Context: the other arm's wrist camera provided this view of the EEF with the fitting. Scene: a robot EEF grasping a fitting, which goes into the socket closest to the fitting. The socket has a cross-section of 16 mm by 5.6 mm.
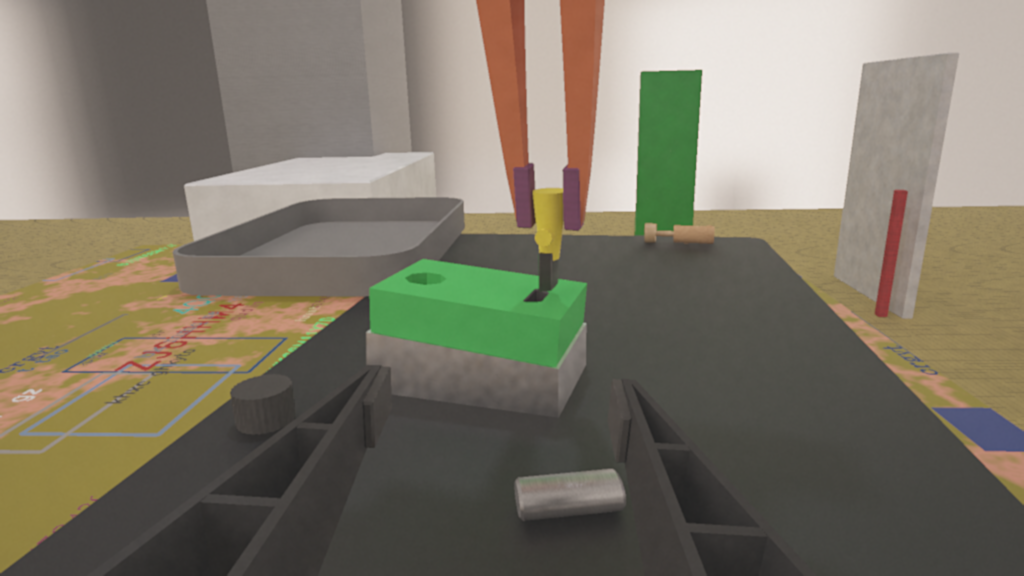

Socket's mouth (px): (537, 295)
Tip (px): (549, 286)
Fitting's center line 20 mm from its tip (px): (549, 234)
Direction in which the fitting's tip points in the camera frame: [0.01, 0.96, 0.29]
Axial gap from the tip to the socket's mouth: 3.8 mm
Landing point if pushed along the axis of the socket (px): (548, 296)
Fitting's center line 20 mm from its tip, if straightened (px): (553, 234)
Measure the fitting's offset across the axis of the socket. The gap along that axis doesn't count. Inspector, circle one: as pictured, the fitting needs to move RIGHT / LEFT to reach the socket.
Left
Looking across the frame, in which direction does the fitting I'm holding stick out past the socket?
To the right.
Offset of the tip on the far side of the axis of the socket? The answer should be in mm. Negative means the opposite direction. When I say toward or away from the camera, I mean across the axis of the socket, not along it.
0.4
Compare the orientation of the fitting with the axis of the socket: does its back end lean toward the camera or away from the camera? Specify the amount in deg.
1.2° away
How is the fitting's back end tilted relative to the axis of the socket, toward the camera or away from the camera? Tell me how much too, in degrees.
1.2° away
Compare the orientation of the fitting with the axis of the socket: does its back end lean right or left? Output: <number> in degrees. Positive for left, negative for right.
3.6
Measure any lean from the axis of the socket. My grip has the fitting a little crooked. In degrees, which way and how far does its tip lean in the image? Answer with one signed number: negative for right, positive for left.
-3.6°
